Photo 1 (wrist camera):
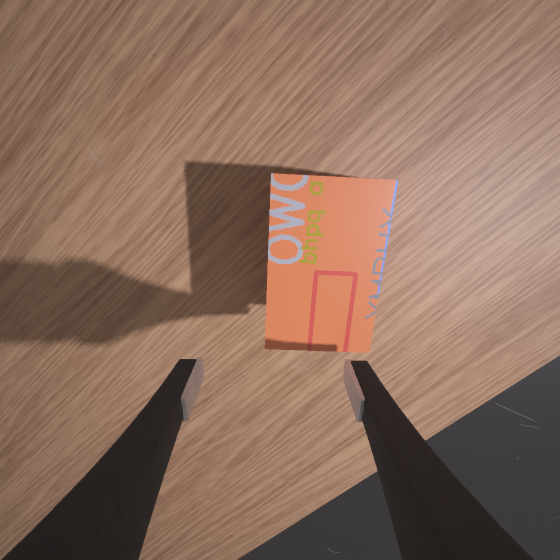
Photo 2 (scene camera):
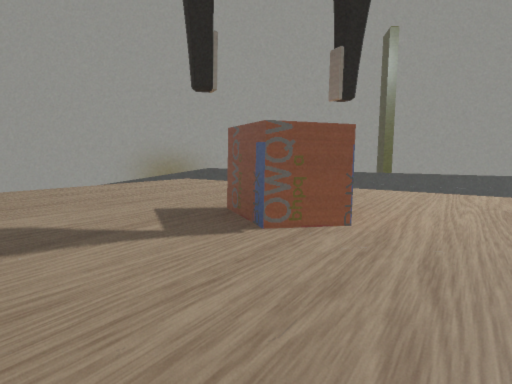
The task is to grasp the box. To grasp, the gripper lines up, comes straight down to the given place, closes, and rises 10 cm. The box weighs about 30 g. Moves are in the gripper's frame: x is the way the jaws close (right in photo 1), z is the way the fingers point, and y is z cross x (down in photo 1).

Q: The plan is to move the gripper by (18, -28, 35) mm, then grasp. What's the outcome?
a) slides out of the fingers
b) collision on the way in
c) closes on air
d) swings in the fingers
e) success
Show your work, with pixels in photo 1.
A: Open fingertips: (257, 266) and (372, 268)
Their height above the table: 19 mm
Way in: clear.
The fingers overlap it by 26 mm from their tips.
Width at the pads: 40 mm
Once gripped, the pads press on it head-on.
Weight: about 30 g
Center of mass: (317, 256), 6 mm horizontally from the middle of where it's gripped
The pads can hold that.
Answer: e
